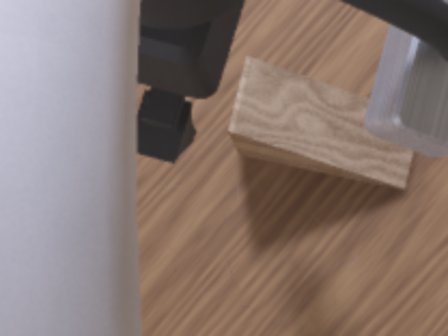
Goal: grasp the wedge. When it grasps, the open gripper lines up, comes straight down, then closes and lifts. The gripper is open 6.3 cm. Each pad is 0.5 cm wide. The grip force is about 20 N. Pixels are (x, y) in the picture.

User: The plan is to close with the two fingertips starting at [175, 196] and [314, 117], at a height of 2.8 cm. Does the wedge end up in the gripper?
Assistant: No
